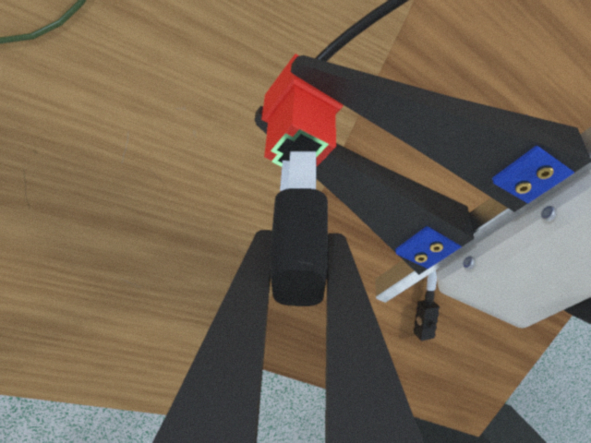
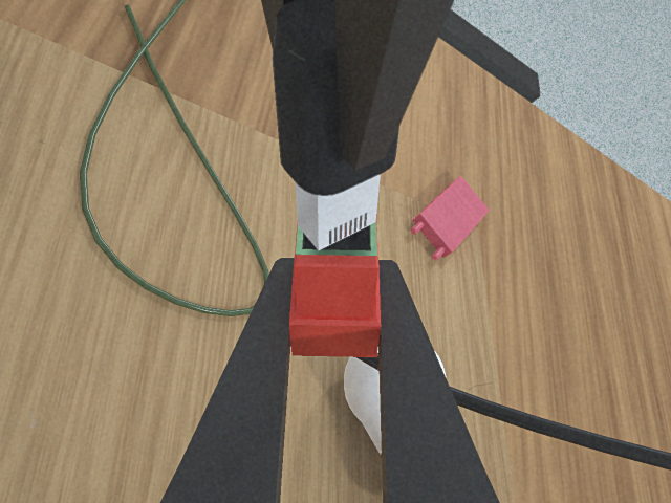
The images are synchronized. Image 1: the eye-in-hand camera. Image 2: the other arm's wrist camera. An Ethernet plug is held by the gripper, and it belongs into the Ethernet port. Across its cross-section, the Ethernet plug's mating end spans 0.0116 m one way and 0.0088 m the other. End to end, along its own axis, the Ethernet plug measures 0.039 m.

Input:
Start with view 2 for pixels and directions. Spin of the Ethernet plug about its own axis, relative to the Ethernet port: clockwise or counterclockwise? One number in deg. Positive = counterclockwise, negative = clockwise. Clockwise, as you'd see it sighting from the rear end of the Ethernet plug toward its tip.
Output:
34

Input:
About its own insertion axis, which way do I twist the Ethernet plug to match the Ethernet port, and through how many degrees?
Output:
Clockwise, through 34 degrees.

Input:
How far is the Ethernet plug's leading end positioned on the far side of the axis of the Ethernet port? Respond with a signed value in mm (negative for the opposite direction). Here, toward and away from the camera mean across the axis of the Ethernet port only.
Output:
-2

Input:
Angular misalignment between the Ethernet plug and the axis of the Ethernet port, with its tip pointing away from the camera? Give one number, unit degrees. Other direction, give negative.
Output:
0

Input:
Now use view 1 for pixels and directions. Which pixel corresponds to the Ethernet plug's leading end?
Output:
(303, 167)

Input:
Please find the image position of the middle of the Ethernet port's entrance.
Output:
(299, 152)

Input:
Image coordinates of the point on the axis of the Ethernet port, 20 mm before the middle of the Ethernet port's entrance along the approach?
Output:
(296, 208)

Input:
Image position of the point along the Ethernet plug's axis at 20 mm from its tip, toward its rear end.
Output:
(300, 224)

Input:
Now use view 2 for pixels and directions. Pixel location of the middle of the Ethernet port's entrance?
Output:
(336, 234)

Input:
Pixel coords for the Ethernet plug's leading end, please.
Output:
(336, 224)

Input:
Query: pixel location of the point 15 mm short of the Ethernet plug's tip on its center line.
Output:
(338, 159)

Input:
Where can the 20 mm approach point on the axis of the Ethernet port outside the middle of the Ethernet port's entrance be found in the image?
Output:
(338, 150)

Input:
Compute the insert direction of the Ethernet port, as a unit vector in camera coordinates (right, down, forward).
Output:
[-0.01, 0.62, 0.79]

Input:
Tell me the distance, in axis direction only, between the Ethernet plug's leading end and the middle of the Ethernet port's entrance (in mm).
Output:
5

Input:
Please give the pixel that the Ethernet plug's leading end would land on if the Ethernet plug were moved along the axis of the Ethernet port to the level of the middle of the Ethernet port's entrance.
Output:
(336, 241)

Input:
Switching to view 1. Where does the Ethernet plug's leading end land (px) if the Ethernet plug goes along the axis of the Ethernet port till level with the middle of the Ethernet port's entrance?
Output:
(304, 155)
